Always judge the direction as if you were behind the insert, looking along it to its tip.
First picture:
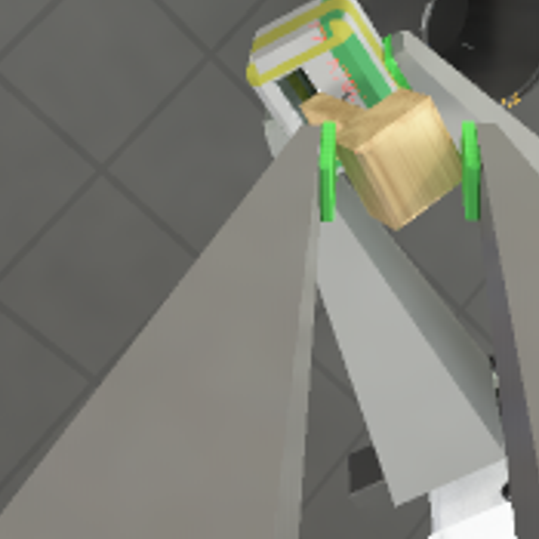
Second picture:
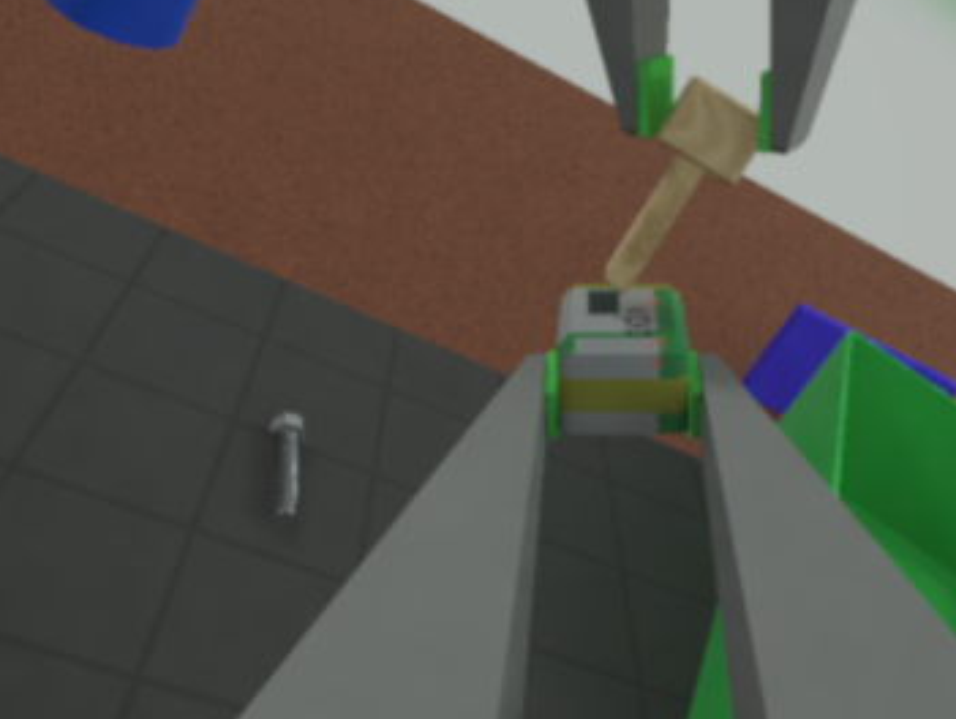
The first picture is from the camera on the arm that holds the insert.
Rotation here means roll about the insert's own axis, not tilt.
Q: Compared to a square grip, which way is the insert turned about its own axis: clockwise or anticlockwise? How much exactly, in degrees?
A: anticlockwise, 29 degrees
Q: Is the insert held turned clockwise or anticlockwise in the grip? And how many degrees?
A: anticlockwise, 29 degrees
